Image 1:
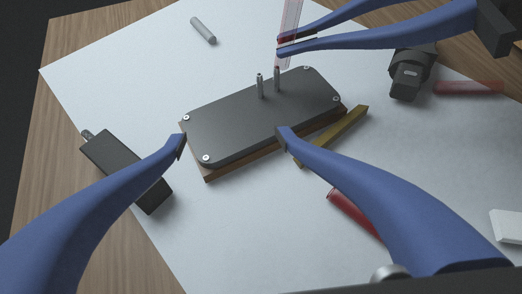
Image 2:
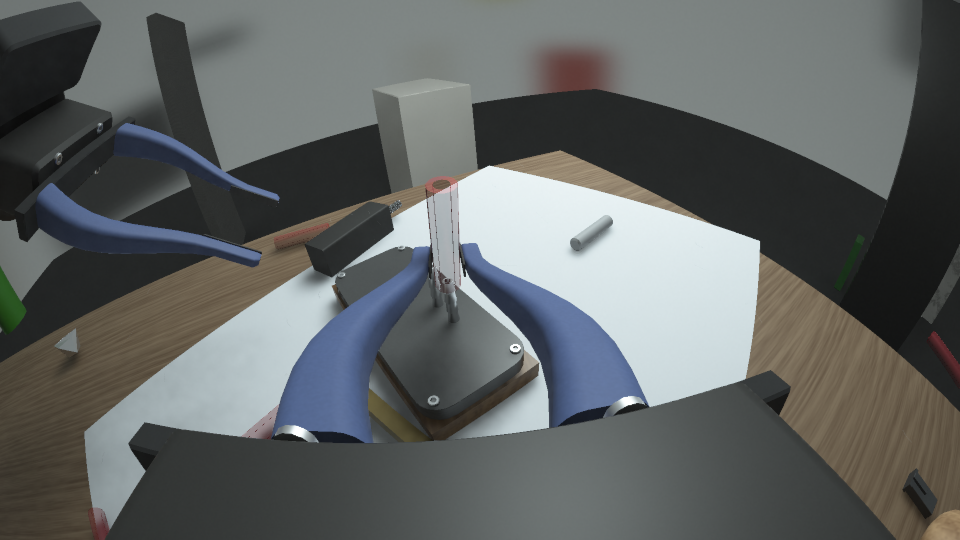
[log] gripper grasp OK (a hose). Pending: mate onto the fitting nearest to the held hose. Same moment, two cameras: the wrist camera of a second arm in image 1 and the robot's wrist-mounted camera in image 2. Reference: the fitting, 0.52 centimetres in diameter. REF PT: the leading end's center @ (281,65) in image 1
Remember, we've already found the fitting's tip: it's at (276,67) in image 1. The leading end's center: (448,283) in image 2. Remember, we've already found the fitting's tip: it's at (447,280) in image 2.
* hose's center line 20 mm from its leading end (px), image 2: (445,245)
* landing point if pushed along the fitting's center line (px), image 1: (281,67)
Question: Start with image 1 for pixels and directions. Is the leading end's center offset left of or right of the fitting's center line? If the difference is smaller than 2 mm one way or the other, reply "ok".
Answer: right
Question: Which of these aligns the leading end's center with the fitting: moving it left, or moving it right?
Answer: left
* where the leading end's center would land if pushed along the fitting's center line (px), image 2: (448,285)
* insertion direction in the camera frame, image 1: [0.07, 0.56, 0.82]
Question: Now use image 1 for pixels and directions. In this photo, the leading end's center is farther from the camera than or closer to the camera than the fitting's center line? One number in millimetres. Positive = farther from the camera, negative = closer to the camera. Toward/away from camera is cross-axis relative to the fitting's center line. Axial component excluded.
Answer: 0.2
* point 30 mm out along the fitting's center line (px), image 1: (275,27)
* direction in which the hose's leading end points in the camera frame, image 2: [-0.01, 0.71, 0.71]
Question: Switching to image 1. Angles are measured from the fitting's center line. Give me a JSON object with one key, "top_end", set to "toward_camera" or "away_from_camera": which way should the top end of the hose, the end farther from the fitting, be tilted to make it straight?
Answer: {"top_end": "toward_camera"}
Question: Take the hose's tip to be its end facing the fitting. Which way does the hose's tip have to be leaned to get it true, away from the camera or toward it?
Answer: Away
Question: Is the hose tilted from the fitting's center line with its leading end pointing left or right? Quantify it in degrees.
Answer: 10 deg left
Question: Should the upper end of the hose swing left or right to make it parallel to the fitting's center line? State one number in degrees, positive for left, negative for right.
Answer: 10
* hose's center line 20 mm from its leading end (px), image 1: (286,39)
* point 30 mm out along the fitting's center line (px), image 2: (436,214)
